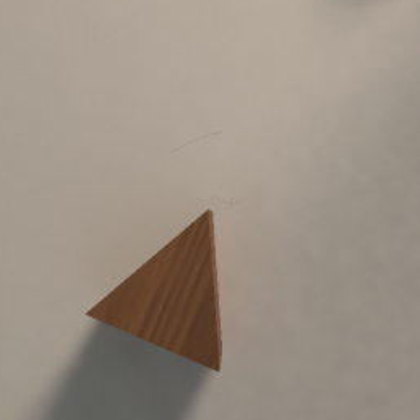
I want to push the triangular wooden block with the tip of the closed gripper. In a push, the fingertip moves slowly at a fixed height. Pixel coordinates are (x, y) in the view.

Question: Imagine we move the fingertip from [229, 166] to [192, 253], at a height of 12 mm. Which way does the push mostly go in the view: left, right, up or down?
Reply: down

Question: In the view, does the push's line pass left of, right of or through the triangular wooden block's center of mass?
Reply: Through it

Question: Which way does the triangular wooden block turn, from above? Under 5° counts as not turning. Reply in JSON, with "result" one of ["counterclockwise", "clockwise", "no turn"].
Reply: {"result": "no turn"}
